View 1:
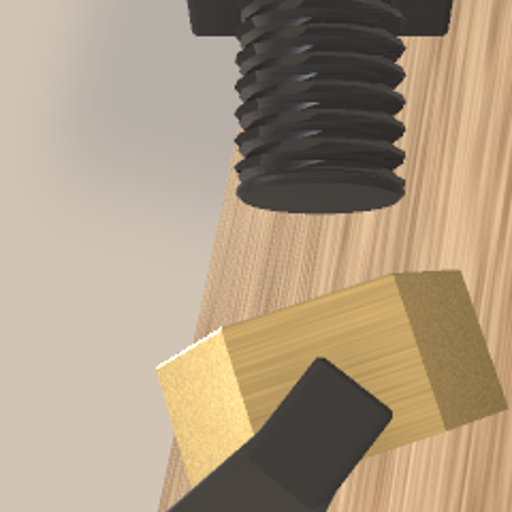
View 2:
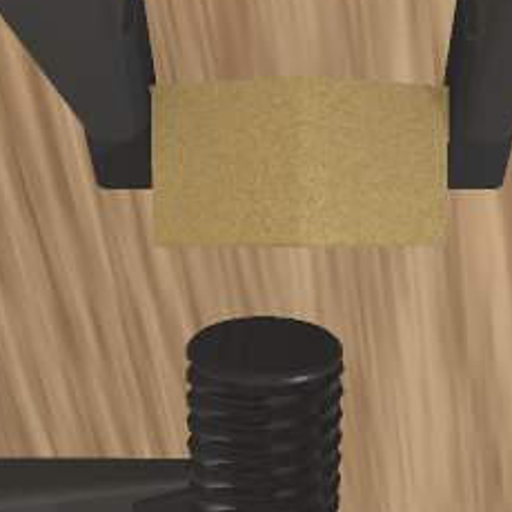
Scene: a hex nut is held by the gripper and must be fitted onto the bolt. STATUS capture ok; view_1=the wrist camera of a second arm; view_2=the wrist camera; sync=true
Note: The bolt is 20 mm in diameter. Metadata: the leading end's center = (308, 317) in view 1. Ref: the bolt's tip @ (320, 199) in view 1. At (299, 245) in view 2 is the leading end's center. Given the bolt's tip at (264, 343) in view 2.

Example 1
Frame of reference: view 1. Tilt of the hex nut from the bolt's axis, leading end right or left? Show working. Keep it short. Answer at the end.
Leading end at (308, 317)
10 mm back along its center line: (335, 400)
If it were straight, that would be at (308, 404)
The difference has a component of 27.0 px right
At about 8.76 px/mm, that's 27.0 / 8.76 = 3.1 mm
Its rear end leans asin(3.1 / 10) = 18° that way, so its leading end points left
Answer: Left

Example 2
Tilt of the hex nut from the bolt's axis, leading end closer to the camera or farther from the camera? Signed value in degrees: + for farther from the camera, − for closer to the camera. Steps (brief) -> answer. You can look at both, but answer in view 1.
If it were straight, the hex nut would be seen about 84° from end-on
It's seen about 84° from end-on
Its rear end leans 84 - 84 = 0°
Answer: 0

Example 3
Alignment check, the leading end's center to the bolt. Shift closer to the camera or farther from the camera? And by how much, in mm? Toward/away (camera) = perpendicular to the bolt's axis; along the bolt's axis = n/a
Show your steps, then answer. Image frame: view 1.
View 1: leading end at (308, 317), bolt at (320, 199)
View 2: leading end at (299, 245), bolt at (264, 343)
Let g be the gap along the axis, d the offset away from view 1's camera, and s the offset to the right in view 1
s ≈ -1.4 mm
In view 1 it looks 13.6 mm out along the axis: 0.98 g + 0.19 d = 13.6
In view 2 it looks 4.0 mm across the axis (right is positive): 1.0 d + 0.03 s = 4.0
Solving: g = 13.1 mm, d = 4.0 mm
Answer: Closer, 4.0 mm

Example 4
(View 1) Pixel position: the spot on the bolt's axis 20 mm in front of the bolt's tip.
(320, 376)

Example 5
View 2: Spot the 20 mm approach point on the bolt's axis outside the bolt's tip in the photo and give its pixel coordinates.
(265, 183)

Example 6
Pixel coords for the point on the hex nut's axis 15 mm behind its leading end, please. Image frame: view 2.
(299, 113)

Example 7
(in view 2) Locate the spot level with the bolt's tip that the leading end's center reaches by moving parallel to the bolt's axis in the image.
(297, 348)

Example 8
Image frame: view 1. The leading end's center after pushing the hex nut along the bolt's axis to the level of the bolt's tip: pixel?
(308, 206)
